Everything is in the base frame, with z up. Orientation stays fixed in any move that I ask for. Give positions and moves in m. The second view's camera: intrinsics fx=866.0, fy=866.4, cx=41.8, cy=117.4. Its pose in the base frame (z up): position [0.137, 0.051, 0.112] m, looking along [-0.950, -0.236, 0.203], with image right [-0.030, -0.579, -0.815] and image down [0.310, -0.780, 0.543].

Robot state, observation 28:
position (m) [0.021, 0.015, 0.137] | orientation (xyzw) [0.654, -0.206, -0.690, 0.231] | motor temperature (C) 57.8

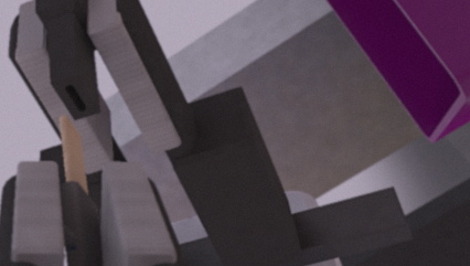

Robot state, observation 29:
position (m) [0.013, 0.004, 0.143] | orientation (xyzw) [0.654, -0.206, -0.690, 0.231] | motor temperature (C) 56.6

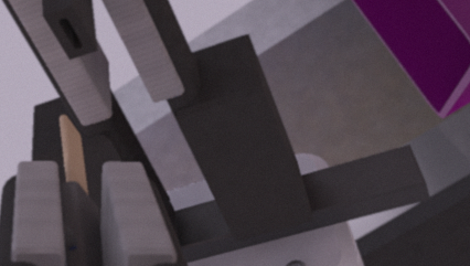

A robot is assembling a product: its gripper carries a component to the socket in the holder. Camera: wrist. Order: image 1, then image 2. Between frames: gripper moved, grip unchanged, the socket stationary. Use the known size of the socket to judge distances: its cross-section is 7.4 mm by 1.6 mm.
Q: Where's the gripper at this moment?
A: [0.013, 0.004, 0.143]

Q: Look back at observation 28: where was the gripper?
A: [0.021, 0.015, 0.137]

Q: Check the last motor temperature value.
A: 56.6 C

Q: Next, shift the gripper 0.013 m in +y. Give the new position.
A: [0.013, 0.017, 0.143]
